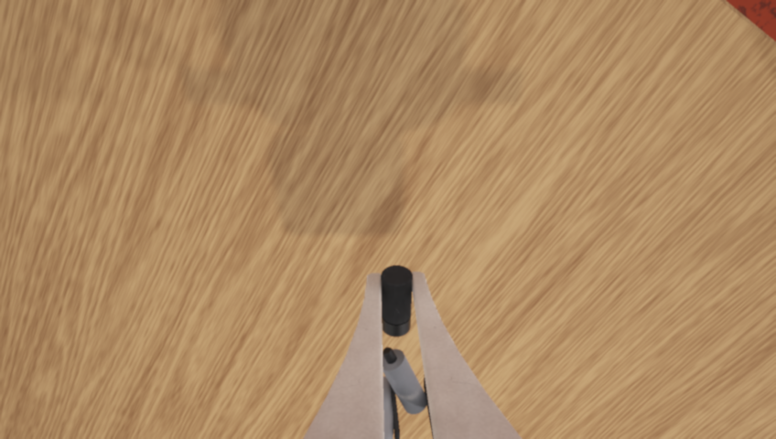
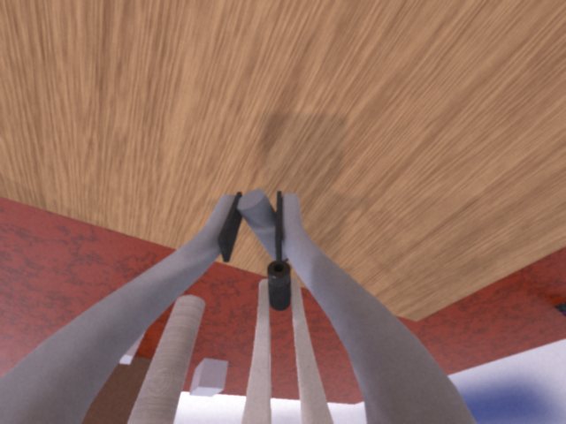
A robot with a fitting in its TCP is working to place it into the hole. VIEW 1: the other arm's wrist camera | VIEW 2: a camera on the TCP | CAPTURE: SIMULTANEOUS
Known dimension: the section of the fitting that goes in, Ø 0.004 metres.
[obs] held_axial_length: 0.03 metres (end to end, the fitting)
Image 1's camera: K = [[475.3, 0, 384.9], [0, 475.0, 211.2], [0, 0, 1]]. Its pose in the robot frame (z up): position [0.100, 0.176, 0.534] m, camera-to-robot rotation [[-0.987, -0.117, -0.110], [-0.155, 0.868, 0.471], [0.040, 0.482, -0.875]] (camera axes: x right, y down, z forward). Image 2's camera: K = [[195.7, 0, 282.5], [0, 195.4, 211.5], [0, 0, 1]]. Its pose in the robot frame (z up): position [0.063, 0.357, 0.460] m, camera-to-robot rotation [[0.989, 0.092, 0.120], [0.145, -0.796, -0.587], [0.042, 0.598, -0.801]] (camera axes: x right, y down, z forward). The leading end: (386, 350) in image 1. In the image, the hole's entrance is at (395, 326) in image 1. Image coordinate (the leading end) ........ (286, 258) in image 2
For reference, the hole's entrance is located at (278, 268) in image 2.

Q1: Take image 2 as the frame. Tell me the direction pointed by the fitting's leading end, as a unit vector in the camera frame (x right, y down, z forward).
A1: [0.38, 0.73, 0.57]
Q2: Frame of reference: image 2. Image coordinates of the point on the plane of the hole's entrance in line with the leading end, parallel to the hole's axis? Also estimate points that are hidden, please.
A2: (287, 273)
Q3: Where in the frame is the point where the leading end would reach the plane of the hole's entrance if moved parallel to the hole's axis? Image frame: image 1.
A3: (386, 333)
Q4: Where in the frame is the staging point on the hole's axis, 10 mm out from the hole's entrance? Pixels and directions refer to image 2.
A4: (278, 250)
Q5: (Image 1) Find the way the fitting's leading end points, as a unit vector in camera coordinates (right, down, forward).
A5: [-0.37, -0.81, -0.46]
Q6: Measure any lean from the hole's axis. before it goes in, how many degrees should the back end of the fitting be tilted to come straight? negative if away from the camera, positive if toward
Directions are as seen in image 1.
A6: -3°
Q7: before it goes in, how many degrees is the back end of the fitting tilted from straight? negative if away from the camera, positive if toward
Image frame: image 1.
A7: +3°
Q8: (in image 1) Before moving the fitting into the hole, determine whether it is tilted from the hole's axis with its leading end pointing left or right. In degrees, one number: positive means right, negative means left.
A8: -22
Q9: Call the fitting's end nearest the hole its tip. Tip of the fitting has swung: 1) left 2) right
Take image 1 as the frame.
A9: 1
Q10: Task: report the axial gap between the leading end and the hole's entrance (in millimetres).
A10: 8.7
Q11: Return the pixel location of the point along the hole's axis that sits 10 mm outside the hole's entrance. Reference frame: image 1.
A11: (395, 345)
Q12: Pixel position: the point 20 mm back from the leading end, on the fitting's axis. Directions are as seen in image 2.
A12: (264, 222)
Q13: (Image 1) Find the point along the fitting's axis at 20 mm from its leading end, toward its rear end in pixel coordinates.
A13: (406, 386)
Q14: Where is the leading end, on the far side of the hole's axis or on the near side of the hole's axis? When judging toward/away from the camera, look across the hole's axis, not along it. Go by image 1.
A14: near side
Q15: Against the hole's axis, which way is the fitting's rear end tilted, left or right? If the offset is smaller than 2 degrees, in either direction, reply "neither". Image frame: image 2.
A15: left
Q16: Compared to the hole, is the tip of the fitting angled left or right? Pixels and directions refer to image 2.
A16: Right.
